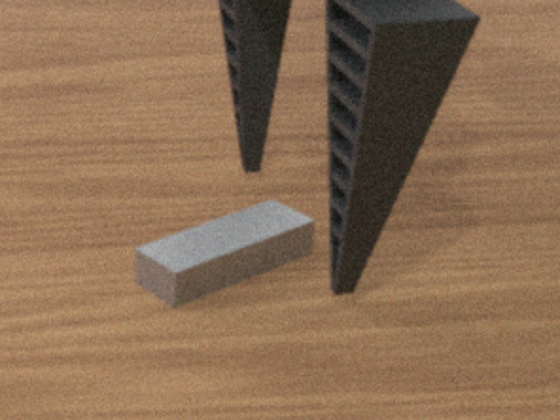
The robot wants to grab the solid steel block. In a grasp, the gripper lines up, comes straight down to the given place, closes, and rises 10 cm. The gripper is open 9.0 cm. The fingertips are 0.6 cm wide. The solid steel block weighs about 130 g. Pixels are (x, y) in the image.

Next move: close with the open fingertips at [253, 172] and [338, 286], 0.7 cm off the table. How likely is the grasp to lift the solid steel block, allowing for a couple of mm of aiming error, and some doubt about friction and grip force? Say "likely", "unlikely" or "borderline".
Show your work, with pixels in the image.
Way in: clear.
The fingers overlap it by 0.6 cm from their tips.
They meet a corner or a slope.
That's too steep for friction to hold.
Answer: unlikely
